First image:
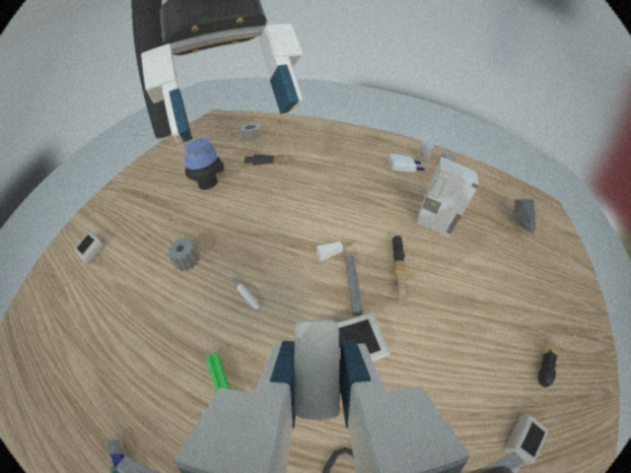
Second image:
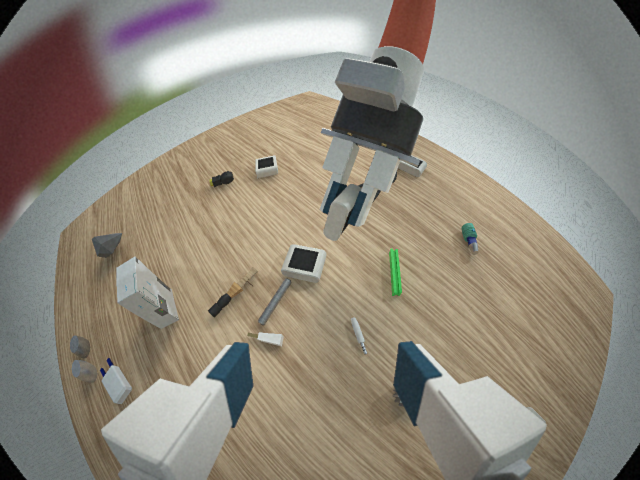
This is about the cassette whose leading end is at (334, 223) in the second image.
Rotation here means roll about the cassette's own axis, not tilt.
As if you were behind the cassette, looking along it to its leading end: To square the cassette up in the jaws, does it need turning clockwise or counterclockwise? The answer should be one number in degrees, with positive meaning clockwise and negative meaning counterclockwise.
6
